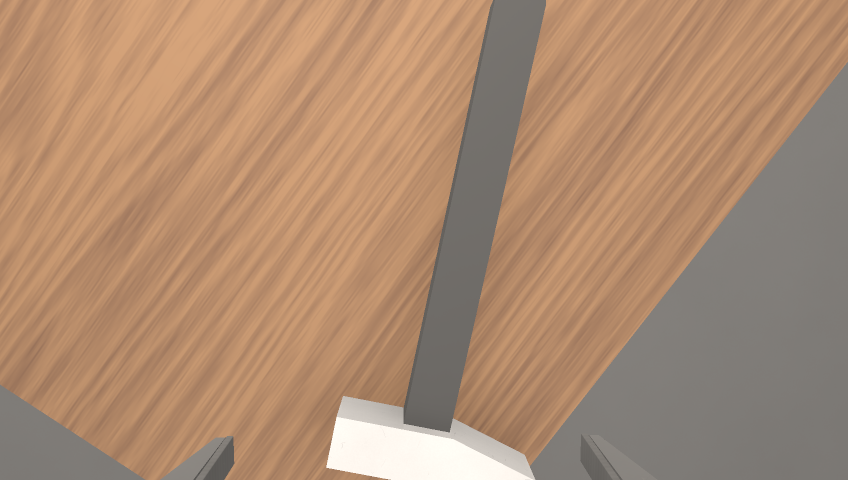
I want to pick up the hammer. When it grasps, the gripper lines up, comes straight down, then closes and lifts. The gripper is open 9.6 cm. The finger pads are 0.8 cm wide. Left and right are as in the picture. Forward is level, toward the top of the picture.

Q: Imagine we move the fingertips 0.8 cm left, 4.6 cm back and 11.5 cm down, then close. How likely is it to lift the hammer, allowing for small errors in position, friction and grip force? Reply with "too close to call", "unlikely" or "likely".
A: unlikely
